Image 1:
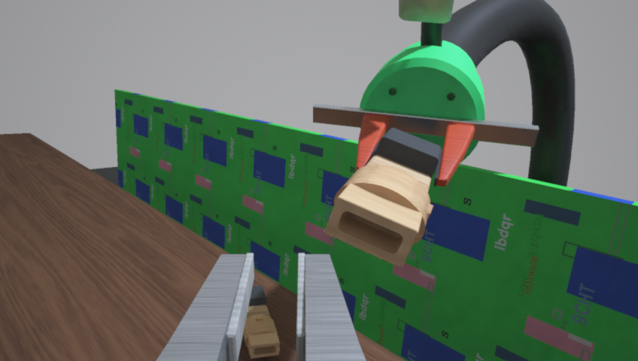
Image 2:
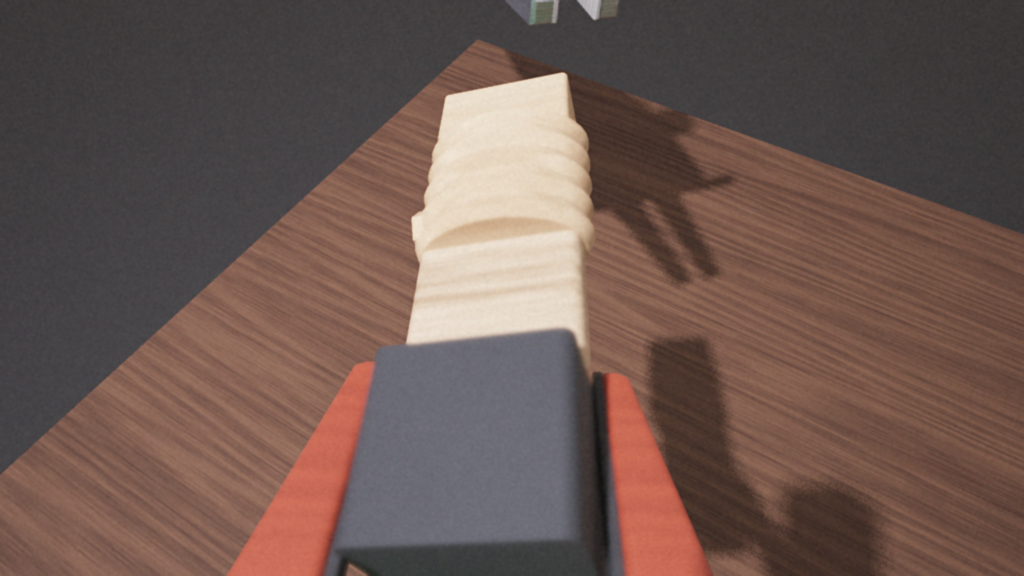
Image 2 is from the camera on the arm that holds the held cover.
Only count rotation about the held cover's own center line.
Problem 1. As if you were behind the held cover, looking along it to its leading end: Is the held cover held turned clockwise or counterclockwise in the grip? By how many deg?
counterclockwise, 15°
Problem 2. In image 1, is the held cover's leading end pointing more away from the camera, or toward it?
toward
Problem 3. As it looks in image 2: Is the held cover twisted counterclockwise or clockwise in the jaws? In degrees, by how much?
counterclockwise, 15°
